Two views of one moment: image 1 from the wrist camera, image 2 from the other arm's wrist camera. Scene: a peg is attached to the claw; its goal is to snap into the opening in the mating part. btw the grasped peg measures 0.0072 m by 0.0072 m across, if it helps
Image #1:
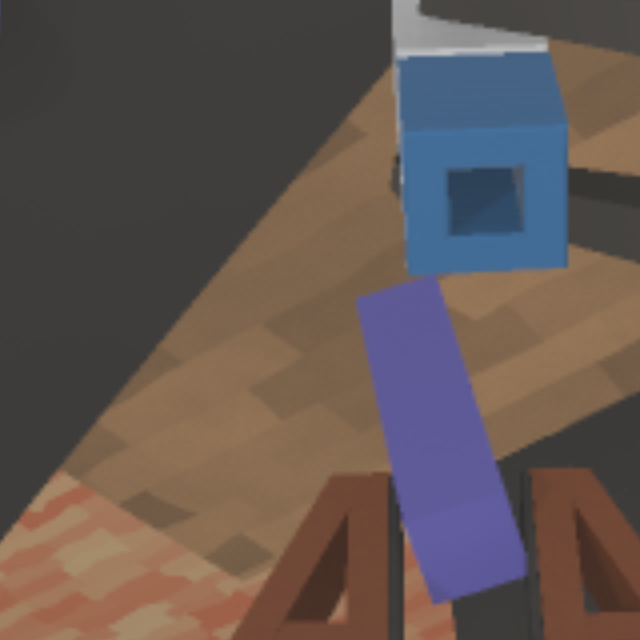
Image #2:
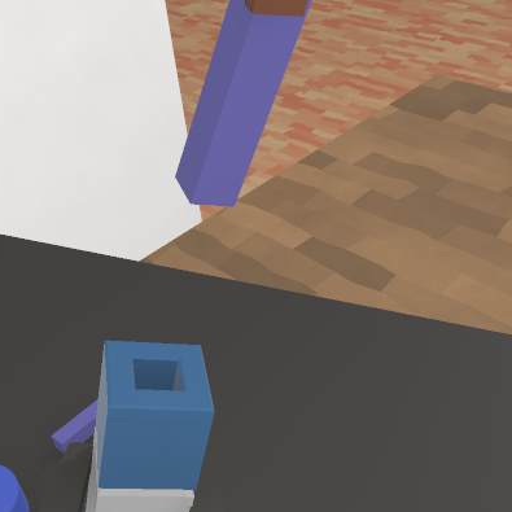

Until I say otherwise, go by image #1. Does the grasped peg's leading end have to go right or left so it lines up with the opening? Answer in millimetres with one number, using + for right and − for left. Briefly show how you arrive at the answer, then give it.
Tip at (407, 322), opening at (486, 203)
Gap along the axis ≈ 28.3 mm
Pushed straight in, it lands at (397, 171)
Its miss has a component of 85.7 px left
Scale that way ≈ 9.91 px/mm
Offset = 85.7 / 9.91 = 8.6 mm
=> +8.6
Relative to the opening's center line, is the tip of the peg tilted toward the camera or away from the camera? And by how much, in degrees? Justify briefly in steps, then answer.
If it were straight, the peg would be seen about 32° from end-on
It's seen about 26° from end-on
Its back end leans 32 - 26 = 6° toward the camera, so its tip points away from the camera
=> 6 degrees away
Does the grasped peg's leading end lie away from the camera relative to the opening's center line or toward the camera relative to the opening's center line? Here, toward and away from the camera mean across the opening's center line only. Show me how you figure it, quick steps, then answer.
Image #1: tip at (407, 322), opening at (486, 203)
Image #2: tip at (204, 191), opening at (157, 372)
Let g be the gap along the axis, d the offset away from image #1's camera, and s the offset to the right in image #1
s ≈ -8.6 mm
In image #1 it looks 9.0 mm out along the axis: 0.48 g + 0.88 d + 0.04 s = 9.0
In image #2 it looks 28.0 mm out along the axis: 0.77 g - 0.17 d - 0.61 s = 28.0
Solving: g = 28.5 mm, d = -4.9 mm
=> Toward
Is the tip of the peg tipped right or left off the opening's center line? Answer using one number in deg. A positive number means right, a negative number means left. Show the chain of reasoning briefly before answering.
Tip at (407, 322)
30 mm back along its center line: (454, 498)
If it were straight, that would be at (424, 541)
The difference has a component of 35.8 px right
At about 13.81 px/mm, that's 35.8 / 13.81 = 2.6 mm
Its back end leans asin(2.6 / 30) = 5° that way, so its tip points left
=> -5
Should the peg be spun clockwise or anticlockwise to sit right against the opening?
clockwise
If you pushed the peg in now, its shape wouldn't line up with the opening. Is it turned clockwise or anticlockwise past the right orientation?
It's turned anticlockwise past it.
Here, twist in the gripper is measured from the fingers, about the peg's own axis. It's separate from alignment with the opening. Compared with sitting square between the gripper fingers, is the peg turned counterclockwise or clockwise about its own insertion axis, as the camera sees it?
Counterclockwise
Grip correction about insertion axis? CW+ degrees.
+14°
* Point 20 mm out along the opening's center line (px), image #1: (503, 307)
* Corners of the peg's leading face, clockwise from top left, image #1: (355, 298), (435, 273), (458, 344), (379, 369)
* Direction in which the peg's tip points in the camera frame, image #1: [-0.23, -0.38, 0.90]
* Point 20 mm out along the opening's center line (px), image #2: (175, 268)
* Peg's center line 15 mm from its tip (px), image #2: (236, 98)
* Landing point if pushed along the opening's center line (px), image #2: (177, 340)
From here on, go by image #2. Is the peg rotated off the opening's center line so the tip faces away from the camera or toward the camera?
Away
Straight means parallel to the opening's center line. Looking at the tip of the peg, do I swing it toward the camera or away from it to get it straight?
Toward
